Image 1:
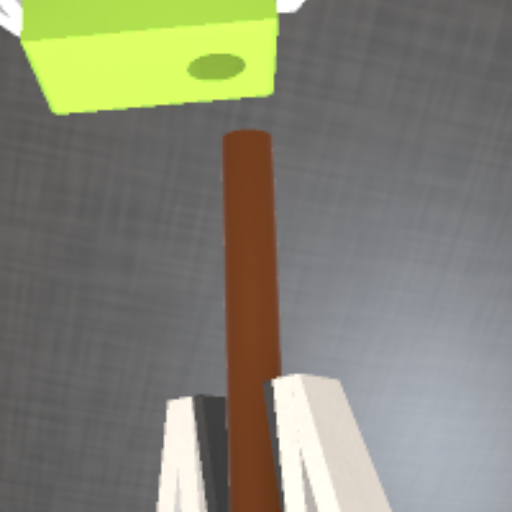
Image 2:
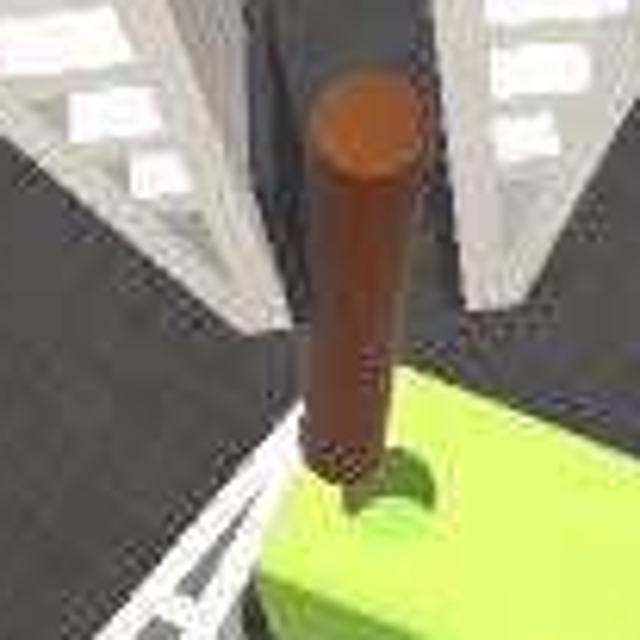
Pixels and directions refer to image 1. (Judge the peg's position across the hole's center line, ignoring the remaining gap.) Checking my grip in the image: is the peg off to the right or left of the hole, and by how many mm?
Right, 2.8 mm
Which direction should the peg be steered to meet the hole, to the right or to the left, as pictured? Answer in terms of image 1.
It should be steered to the left.
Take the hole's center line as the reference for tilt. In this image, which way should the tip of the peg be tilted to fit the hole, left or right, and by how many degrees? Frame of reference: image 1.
Left, 4 degrees
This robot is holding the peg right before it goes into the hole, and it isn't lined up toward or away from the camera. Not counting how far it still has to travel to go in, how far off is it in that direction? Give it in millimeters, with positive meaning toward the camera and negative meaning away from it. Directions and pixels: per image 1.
+1.0 mm
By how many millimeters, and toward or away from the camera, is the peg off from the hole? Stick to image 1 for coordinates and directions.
1.0 mm toward the camera.
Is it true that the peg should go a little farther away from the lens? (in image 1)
Yes
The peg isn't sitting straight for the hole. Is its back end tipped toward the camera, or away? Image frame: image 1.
Away
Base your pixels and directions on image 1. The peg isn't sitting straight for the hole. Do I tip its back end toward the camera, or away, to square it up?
Toward
